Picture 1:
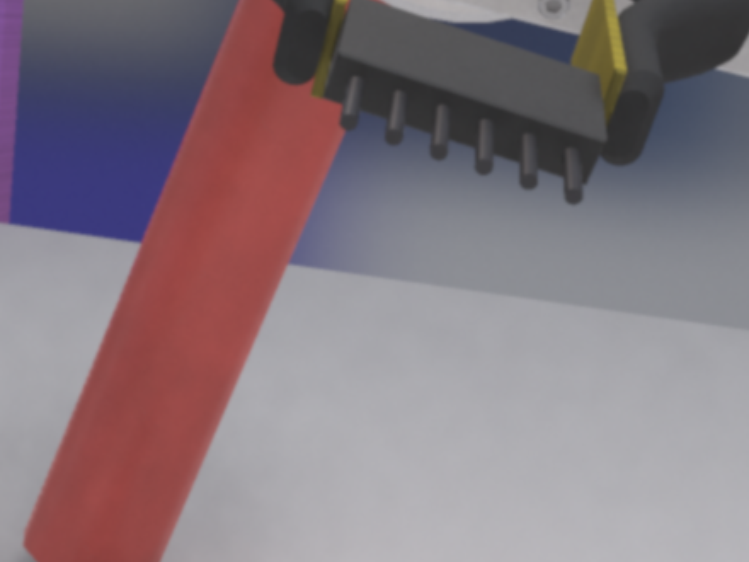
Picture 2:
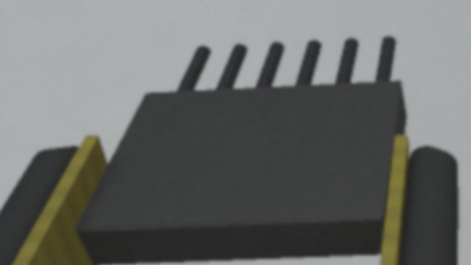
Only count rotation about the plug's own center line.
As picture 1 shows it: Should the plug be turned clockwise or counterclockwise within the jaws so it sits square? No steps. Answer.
counterclockwise
